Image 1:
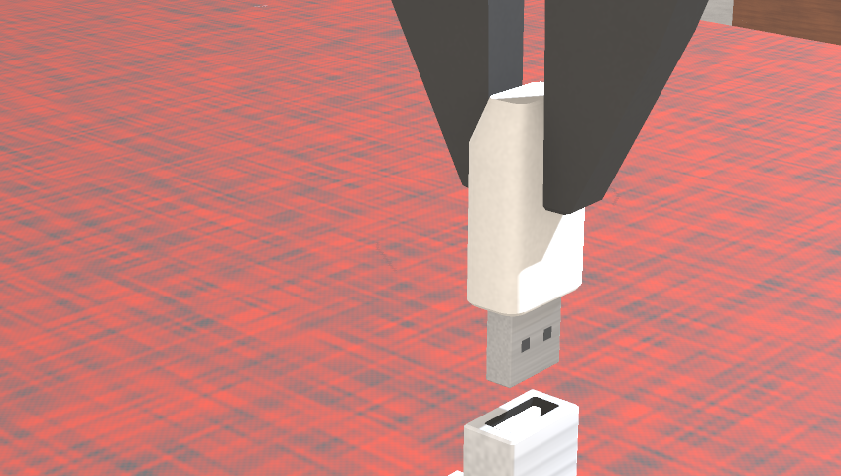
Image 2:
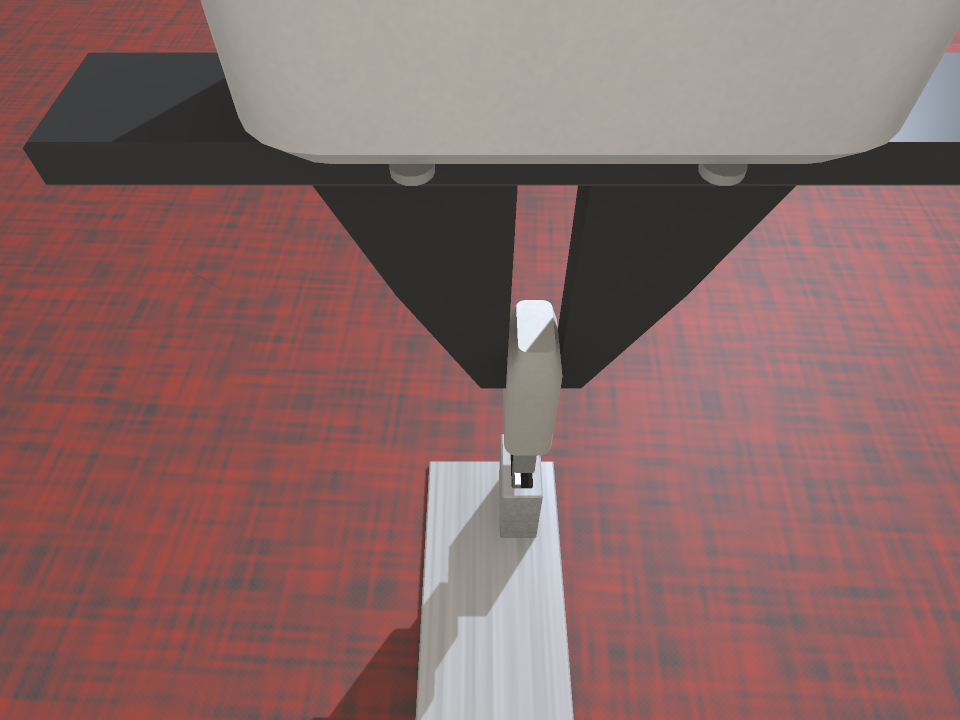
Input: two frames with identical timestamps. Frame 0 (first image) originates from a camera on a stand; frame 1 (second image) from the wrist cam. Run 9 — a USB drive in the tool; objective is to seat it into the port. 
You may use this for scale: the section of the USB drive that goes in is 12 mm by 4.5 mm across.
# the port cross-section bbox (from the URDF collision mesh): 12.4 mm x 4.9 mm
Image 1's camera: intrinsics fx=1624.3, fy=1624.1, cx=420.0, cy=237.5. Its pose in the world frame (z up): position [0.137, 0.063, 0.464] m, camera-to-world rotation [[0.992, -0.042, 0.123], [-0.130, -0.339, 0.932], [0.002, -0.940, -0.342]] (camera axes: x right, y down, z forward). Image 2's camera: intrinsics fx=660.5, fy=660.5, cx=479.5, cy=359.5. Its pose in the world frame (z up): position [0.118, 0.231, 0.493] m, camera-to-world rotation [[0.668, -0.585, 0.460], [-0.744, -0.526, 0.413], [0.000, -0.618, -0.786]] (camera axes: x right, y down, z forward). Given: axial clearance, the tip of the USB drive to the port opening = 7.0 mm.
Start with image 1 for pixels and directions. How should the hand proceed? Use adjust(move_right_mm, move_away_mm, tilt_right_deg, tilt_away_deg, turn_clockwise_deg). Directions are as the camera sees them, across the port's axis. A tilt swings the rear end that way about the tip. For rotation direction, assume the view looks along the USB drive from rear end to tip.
adjust(0.1, 0.2, 0, 0, 0)
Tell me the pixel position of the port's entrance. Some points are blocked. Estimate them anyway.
(522, 414)
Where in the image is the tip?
(523, 371)
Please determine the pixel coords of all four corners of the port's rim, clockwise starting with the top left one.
(483, 423), (534, 395), (560, 405), (509, 433)
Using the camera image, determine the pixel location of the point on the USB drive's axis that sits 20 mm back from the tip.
(526, 241)
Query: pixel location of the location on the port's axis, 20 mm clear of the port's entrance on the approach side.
(525, 287)
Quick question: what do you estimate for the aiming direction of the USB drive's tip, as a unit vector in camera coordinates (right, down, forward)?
[0.00, 0.94, 0.34]
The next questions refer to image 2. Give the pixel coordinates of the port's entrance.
(521, 464)
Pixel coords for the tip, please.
(523, 449)
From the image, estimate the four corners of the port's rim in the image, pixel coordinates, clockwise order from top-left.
(510, 440), (530, 440), (533, 488), (511, 488)
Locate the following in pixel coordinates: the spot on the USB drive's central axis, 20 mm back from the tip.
(528, 397)
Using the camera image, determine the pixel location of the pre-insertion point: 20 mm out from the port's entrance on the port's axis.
(526, 416)
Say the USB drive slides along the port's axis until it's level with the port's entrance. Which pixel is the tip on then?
(521, 464)
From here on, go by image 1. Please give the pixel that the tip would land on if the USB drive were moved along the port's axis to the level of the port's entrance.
(521, 414)
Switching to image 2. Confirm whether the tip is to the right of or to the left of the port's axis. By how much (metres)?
0.0001 m right
